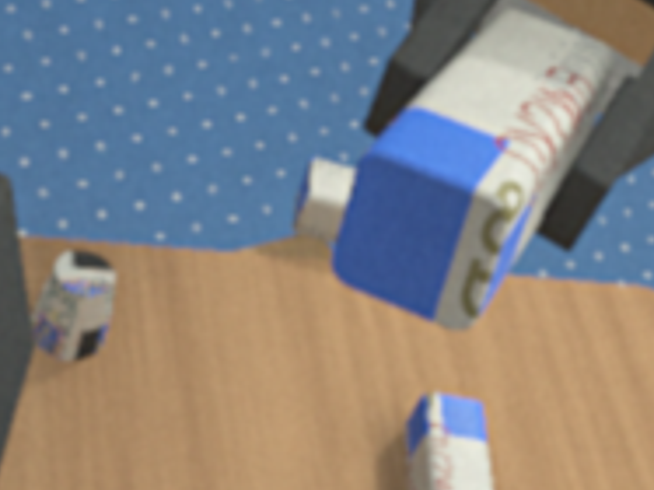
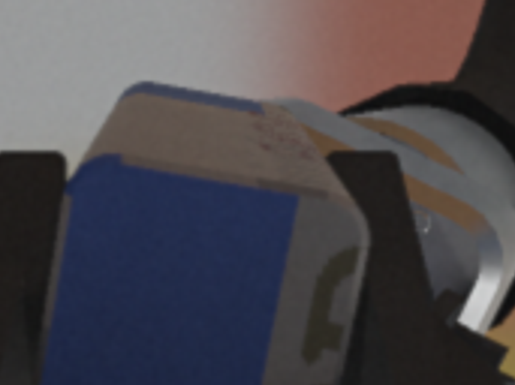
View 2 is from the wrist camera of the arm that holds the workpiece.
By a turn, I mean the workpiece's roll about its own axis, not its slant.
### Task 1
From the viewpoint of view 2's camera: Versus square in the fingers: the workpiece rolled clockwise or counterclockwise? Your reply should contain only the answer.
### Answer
Clockwise
